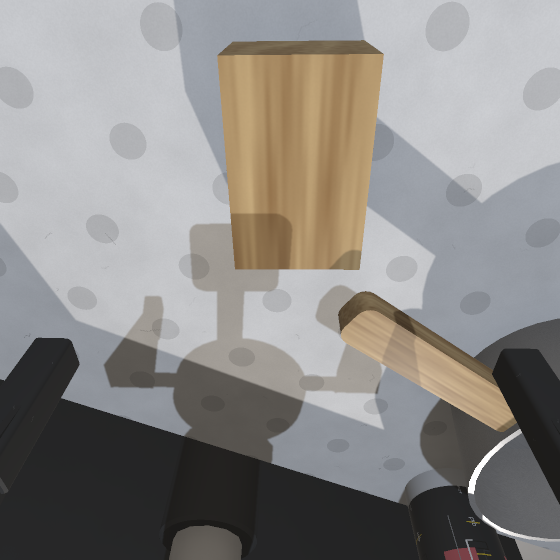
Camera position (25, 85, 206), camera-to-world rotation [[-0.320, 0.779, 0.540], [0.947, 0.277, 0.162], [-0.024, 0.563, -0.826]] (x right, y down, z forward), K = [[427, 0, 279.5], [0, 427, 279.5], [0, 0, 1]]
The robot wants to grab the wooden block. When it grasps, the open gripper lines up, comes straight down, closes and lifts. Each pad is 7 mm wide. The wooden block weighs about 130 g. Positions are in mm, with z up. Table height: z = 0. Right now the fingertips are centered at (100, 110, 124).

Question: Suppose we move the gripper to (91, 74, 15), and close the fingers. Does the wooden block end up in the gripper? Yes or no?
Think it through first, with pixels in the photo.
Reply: Open fingertips: (98, 147) and (343, 150)
Their height above the table: 15 mm
Way in: a finger hits the wooden block at (354, 164).
Answer: No
